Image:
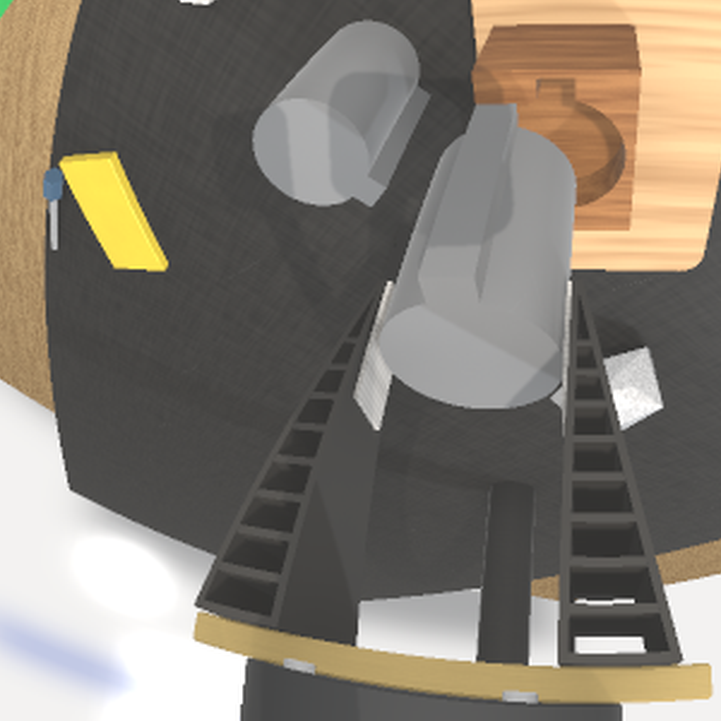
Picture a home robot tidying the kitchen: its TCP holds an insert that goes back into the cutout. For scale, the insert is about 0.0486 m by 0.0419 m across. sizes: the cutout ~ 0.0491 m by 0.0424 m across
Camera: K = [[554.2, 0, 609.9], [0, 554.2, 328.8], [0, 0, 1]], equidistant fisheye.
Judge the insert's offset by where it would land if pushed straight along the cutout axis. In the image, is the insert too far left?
Yes
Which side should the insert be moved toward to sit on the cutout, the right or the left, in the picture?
right
